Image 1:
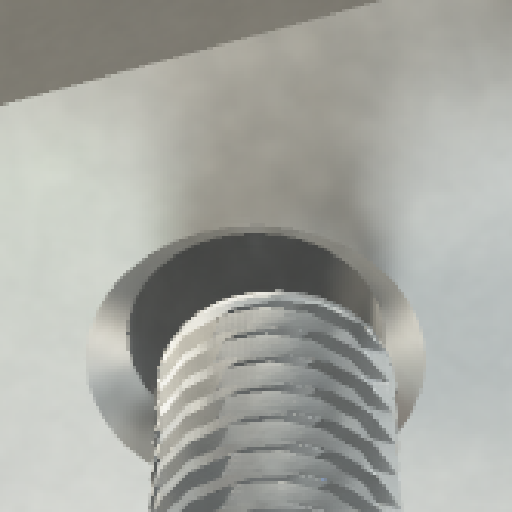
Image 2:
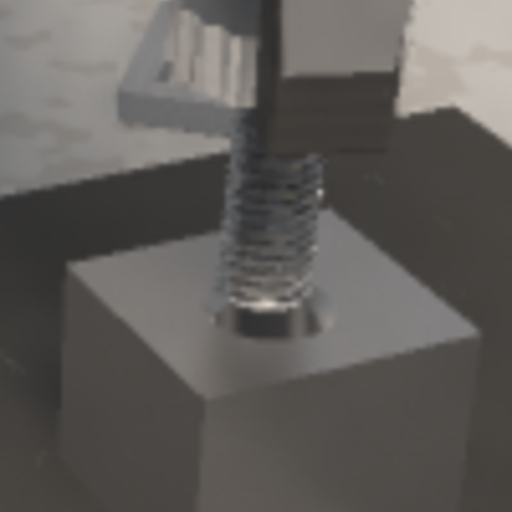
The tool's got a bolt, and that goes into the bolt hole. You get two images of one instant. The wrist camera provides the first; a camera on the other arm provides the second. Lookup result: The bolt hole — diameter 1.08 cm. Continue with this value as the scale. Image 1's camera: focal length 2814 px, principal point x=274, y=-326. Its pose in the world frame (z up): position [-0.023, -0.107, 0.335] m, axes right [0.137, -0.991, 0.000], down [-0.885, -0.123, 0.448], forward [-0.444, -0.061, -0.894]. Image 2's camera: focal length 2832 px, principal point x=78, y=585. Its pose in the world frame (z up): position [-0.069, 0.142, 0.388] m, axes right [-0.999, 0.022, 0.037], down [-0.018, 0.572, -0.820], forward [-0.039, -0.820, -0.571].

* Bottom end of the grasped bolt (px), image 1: x=275, y=379
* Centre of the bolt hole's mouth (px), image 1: x=255, y=363
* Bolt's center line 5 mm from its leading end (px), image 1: x=275, y=467
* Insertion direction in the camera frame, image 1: [0.00, -0.45, 0.89]
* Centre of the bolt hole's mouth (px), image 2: x=269, y=307
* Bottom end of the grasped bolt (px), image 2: x=263, y=289
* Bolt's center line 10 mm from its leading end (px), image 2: x=272, y=203
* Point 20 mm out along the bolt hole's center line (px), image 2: x=284, y=132
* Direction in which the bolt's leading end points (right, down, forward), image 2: [-0.05, 0.82, 0.57]
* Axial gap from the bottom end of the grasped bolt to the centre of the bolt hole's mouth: 1.7 mm
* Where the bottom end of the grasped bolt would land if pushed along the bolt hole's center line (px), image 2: x=261, y=303
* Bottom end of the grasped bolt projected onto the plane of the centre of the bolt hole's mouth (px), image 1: x=275, y=351
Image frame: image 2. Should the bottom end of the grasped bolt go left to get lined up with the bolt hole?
No
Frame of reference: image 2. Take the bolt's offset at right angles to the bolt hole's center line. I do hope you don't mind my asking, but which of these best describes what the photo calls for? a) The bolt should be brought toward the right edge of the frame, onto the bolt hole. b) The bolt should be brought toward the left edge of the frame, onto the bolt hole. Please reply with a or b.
a
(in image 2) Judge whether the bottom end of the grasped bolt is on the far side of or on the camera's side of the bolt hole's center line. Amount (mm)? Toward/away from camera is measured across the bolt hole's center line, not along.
0.7 mm to the far side
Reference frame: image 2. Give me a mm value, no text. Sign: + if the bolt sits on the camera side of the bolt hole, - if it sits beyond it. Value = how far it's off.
-0.7
